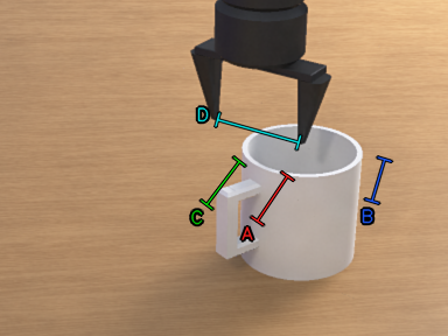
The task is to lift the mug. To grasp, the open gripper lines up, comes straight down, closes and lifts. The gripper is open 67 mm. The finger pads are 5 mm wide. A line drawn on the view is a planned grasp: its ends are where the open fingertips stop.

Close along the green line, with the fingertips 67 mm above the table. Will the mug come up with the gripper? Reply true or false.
false
